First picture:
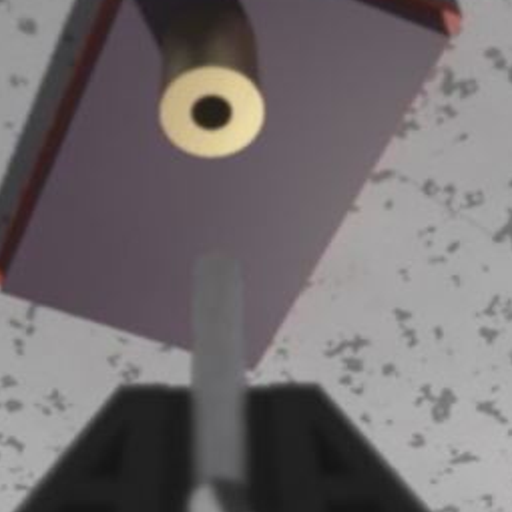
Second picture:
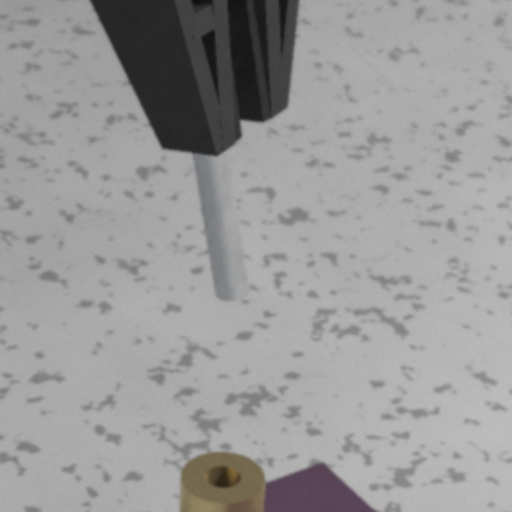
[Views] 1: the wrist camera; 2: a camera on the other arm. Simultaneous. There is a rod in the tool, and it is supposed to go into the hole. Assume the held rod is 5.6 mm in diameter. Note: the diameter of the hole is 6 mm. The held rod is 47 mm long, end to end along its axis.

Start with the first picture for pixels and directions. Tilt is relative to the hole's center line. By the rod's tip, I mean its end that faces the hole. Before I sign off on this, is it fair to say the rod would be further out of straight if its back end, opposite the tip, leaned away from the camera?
No
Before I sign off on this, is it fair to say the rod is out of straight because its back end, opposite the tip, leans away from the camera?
No
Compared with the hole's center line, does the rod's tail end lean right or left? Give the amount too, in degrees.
0 degrees
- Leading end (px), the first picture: [217, 271]
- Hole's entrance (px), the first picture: [211, 112]
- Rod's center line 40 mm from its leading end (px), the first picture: [219, 462]
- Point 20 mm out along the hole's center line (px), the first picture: [214, 192]
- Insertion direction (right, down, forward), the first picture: [-0.01, -0.58, 0.81]
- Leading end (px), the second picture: [232, 293]
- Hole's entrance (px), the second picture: [223, 477]
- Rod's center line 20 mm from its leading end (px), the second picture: [214, 177]
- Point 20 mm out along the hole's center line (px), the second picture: [227, 380]
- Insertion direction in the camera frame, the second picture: [-0.07, 0.80, 0.60]
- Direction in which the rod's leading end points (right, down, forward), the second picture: [0.12, 0.85, 0.51]
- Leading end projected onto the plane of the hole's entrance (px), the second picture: [223, 476]
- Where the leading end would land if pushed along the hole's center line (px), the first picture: [212, 112]
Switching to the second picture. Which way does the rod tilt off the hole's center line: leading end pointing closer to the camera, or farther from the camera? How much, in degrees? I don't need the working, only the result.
Closer, 6 degrees
